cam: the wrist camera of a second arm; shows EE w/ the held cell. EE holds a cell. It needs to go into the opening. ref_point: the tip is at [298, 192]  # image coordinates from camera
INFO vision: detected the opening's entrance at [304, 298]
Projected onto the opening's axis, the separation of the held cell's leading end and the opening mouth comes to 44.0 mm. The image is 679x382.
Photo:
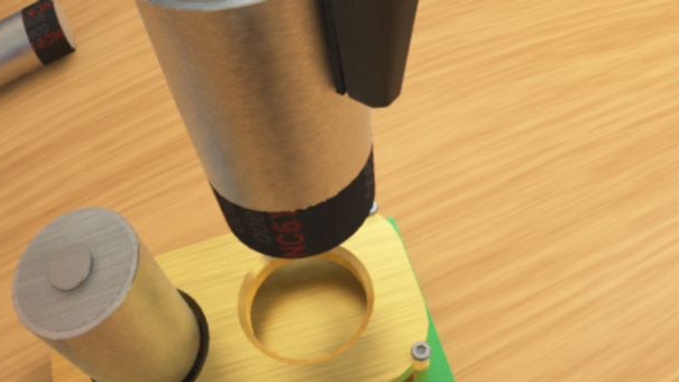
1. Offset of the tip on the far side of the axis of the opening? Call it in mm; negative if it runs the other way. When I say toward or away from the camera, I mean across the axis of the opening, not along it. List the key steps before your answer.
Tip at [298, 192], opening at [304, 298]
Gap along the axis ≈ 44.0 mm
Pushed straight in, it lands at [322, 287]
Its miss has a component of 5.6 px away from the camera
Scale that way ≈ 3.21 px/mm
Offset = 5.6 / 3.21 = 1.7 mm
So: 1.7
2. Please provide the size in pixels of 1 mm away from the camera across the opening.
3.2
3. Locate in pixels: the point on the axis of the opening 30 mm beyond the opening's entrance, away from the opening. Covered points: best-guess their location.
[285, 241]
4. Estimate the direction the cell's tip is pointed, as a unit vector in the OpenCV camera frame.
[0.02, 0.43, 0.90]
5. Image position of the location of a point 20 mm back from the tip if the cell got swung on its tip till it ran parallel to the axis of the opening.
[282, 130]
